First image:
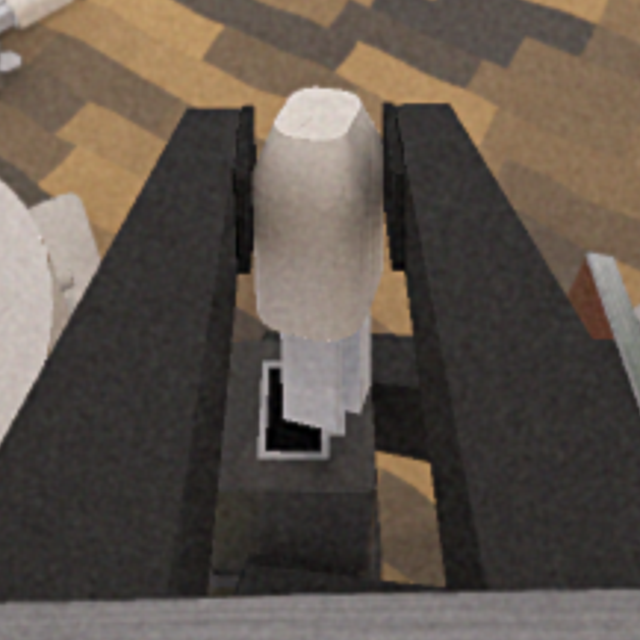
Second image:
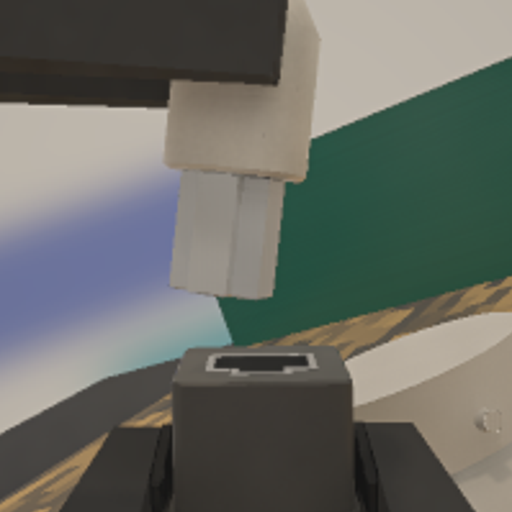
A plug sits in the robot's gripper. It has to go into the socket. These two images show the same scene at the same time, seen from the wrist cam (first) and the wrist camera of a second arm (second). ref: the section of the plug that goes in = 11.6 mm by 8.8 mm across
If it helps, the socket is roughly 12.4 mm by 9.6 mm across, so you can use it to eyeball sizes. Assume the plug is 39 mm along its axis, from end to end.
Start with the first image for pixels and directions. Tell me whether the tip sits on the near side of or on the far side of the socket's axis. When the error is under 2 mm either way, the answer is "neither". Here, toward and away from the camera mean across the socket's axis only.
Near side
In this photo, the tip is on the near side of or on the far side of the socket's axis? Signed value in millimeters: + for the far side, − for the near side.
-4.8
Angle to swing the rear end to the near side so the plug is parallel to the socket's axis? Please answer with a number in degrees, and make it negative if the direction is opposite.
7
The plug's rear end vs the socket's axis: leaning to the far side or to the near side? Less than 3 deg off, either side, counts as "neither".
Far side
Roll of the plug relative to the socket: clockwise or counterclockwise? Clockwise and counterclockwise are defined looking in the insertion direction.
Clockwise
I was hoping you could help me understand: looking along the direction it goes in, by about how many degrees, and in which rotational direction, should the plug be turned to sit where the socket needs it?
18° counterclockwise
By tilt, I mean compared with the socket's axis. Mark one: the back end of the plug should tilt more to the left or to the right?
right
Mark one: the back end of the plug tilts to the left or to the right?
left
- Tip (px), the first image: (323, 389)
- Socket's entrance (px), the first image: (294, 408)
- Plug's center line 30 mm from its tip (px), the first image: (319, 181)
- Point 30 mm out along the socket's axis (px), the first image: (298, 237)
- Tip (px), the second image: (221, 292)
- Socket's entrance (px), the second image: (261, 362)
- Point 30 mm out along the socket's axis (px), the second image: (256, 133)
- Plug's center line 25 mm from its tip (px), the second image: (242, 96)
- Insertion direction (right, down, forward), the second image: [0.02, 1.00, 0.06]
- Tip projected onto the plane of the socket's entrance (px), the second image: (223, 369)
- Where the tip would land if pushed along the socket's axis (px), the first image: (321, 442)
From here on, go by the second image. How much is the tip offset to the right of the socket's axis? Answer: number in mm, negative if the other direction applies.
-5.0
